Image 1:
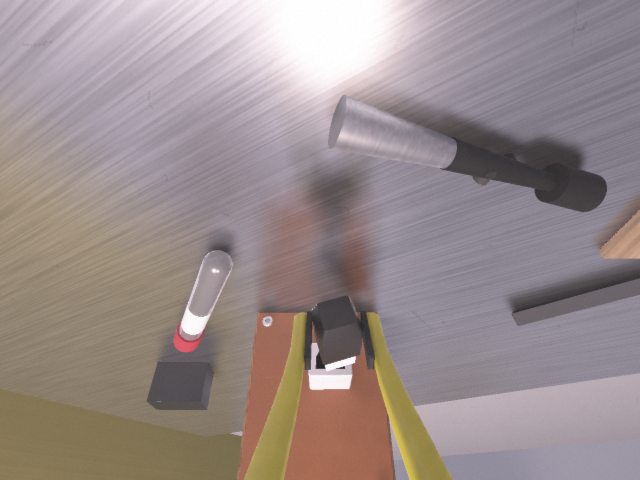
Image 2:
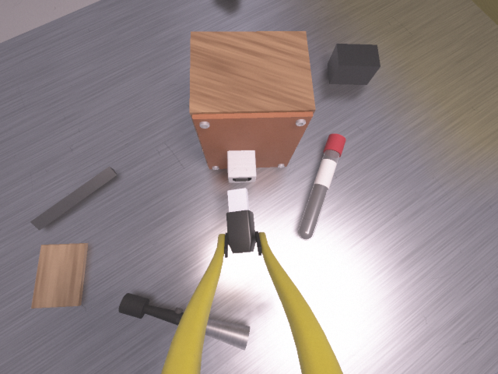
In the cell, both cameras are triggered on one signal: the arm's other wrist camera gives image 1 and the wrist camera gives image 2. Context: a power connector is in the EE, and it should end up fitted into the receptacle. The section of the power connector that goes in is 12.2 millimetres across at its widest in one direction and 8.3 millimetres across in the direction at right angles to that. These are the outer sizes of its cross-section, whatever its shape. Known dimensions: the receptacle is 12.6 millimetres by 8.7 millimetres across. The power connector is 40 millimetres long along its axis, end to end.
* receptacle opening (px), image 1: x=330, y=358
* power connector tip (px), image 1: x=337, y=357
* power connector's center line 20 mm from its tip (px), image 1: x=337, y=337
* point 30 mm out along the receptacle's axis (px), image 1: x=331, y=329
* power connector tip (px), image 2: x=238, y=190
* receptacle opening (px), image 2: x=242, y=179
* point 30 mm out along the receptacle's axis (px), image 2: x=243, y=224
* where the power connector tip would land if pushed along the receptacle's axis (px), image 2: x=237, y=179
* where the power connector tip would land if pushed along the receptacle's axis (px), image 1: x=337, y=364
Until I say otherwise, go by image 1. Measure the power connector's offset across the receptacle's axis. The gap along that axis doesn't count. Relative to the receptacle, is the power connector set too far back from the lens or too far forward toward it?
Too far forward toward the lens, 1.9 mm.
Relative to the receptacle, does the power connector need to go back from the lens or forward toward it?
Back from the lens, 1.9 mm.
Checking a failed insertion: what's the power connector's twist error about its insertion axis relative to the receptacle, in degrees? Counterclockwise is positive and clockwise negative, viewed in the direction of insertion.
15°
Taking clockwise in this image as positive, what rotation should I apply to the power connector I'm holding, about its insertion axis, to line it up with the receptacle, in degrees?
+15°
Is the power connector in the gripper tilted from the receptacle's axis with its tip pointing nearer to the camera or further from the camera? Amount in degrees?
0°
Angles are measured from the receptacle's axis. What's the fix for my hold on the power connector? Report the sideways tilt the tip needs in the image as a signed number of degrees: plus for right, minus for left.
-3°
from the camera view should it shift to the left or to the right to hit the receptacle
to the left
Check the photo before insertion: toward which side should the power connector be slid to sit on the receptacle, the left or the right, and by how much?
The left, 3.1 mm
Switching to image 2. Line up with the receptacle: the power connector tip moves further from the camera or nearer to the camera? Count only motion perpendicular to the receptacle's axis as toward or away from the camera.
further
